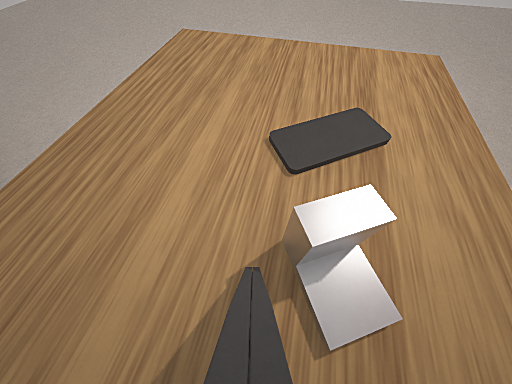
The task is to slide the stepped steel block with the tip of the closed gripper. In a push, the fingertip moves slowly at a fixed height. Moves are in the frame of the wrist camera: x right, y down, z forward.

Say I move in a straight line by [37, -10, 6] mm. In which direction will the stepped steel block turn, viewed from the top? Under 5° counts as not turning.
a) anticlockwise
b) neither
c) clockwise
b
